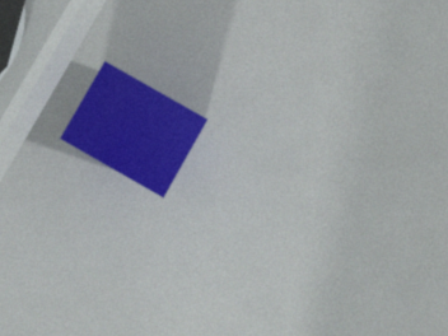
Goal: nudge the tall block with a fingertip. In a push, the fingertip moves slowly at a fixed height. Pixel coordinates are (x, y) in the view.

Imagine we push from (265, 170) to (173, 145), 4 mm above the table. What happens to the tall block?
It slides along with almost no turn.

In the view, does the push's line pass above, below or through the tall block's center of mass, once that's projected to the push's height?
Through it
